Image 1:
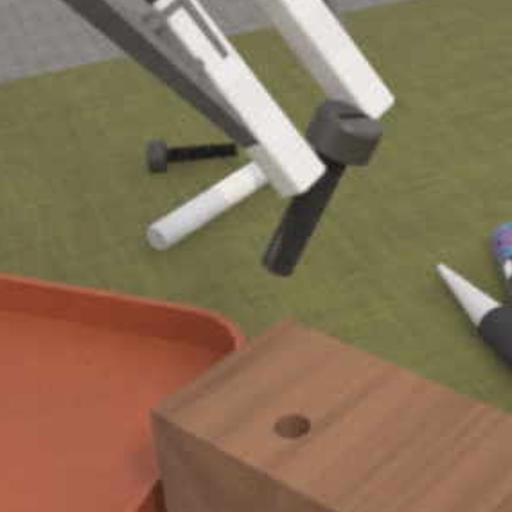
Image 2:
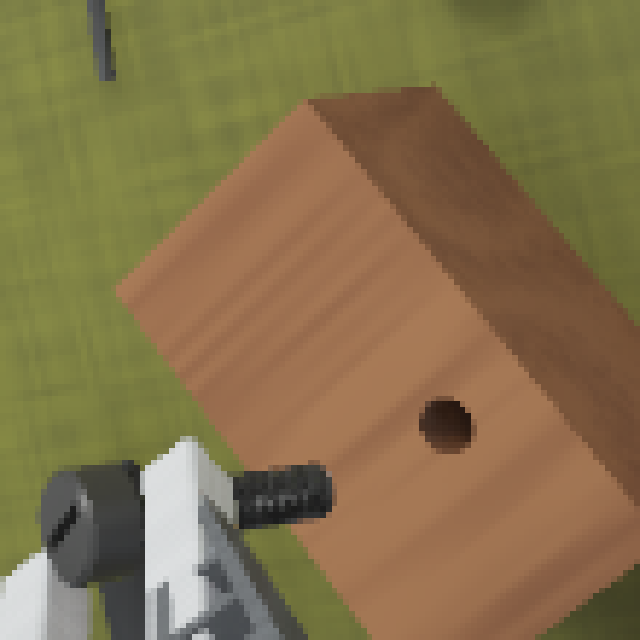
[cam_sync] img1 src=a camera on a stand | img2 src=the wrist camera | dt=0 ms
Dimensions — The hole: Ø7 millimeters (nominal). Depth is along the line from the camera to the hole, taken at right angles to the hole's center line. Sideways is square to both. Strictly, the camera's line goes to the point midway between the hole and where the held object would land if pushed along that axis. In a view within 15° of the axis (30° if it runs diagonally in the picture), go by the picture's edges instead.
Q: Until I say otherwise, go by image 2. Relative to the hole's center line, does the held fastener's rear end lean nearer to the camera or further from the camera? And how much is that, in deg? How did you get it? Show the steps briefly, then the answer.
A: If it were straight, the held fastener would be seen about 30° from end-on
It's seen about 56° from end-on
Its rear end leans 56 - 30 = 26° further from the camera, so its tip points nearer to the camera
Answer: Further, 26 degrees
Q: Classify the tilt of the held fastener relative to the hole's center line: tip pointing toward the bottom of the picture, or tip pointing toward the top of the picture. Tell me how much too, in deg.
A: Down, 15 degrees
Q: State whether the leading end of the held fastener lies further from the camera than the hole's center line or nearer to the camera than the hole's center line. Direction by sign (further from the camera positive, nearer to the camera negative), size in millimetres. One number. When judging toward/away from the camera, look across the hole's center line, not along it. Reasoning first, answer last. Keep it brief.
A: Image 2: tip at (319, 490), hole at (446, 426)
Image 1: tip at (276, 267), hole at (292, 426)
Let g be the gap along the axis, d the offset away from image 2's camera, and s the offset downward in image 2
s ≈ 0.0 mm
In image 2 it looks 14.9 mm out along the axis: 0.43 g + 0.9 d = 14.9
In image 1 it looks 26.9 mm out along the axis: 0.78 g + 0.34 d + 0.53 s = 26.9
Solving: g = 34.4 mm, d = 0.1 mm
Answer: 0.1
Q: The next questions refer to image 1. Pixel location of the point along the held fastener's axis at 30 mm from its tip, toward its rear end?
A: (351, 117)
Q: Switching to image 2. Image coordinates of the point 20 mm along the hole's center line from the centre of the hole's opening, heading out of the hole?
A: (377, 461)
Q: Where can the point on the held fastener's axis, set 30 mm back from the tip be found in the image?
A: (65, 528)
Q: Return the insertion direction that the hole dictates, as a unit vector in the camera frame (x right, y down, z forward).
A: [0.53, -0.08, 0.84]
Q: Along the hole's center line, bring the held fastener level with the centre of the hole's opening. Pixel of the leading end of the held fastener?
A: (446, 426)
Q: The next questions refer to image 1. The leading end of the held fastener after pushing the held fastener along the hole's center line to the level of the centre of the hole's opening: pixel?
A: (292, 426)
